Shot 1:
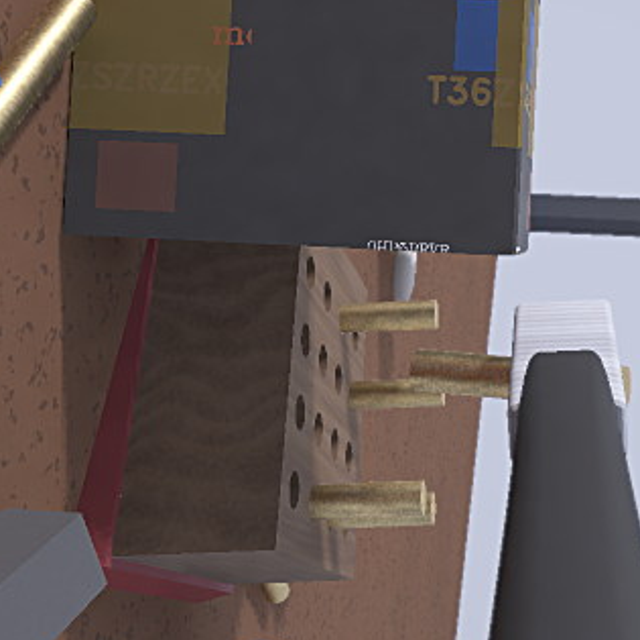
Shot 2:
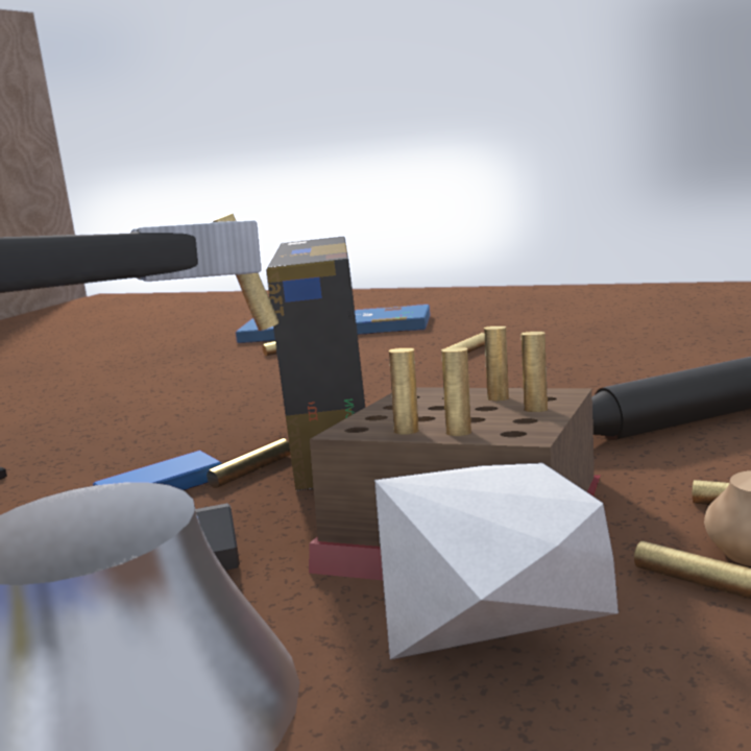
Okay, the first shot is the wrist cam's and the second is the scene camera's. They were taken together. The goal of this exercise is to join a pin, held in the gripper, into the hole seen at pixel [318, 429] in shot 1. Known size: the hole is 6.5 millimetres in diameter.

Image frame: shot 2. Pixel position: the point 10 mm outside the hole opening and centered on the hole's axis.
[421, 381]
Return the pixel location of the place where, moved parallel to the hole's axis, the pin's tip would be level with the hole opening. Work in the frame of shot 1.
[248, 376]
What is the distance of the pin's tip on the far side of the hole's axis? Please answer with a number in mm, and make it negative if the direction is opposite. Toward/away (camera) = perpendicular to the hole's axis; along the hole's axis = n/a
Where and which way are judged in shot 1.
-42.2
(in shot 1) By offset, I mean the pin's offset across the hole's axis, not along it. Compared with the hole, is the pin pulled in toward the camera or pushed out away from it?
Pulled in
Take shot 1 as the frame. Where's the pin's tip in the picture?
[418, 369]
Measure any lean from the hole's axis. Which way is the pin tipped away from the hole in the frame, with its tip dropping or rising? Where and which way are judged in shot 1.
rising
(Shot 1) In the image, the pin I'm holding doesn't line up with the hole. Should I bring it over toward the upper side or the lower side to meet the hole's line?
lower
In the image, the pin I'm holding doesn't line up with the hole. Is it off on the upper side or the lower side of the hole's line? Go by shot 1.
upper
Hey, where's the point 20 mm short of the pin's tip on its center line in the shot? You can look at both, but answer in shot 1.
[544, 381]
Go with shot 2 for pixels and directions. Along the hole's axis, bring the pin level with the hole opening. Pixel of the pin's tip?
[276, 417]
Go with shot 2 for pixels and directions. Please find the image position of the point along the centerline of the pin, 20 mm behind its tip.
[240, 258]
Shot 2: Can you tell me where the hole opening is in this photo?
[423, 419]
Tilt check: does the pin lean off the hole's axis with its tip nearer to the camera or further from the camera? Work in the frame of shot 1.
further
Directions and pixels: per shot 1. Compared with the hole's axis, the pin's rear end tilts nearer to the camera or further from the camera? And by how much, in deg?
nearer, 16°
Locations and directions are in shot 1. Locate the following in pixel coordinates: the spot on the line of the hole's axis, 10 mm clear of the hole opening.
[370, 427]
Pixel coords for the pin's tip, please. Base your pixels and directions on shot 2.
[268, 326]
